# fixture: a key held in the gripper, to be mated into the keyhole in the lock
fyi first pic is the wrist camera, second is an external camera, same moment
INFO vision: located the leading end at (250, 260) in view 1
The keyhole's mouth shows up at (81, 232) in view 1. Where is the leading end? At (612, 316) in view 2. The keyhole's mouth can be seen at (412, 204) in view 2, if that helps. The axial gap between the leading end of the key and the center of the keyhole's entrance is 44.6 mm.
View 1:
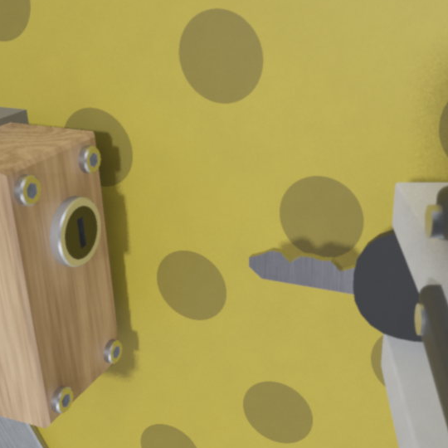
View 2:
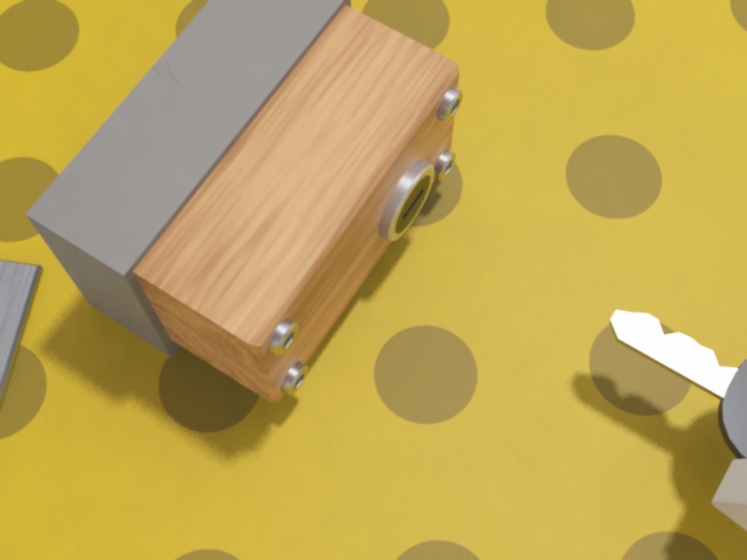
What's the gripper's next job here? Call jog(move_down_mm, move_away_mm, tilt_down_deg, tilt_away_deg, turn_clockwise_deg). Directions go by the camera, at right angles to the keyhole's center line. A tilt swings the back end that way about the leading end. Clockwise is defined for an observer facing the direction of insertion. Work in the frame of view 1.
jog(0.0, 0.0, 0, 0, 0)
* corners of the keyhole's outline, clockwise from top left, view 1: (76, 219), (82, 216), (86, 245), (80, 248)
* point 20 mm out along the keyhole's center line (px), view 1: (153, 244)
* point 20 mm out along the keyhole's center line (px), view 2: (499, 253)
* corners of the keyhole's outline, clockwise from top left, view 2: (423, 187), (422, 192), (402, 221), (402, 216)
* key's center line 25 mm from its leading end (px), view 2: (733, 384)
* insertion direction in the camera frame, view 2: [-0.84, -0.49, 0.22]
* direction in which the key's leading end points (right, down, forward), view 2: [-0.84, -0.49, 0.22]
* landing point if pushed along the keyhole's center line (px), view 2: (412, 204)
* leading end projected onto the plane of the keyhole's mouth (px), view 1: (81, 232)
